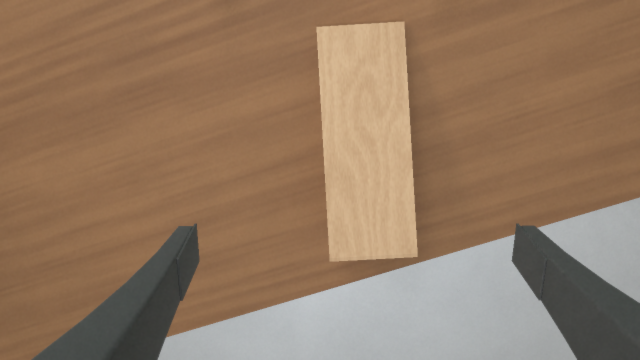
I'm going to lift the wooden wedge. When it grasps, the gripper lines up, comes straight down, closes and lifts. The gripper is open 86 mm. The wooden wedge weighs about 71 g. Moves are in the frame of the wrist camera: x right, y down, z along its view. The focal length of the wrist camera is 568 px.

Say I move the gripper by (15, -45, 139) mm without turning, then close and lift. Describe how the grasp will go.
It's held firmly, and lifts cleanly.

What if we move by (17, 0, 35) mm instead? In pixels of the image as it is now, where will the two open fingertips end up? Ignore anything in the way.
(272, 230) and (529, 230)

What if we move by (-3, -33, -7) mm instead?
(178, 120) and (510, 119)
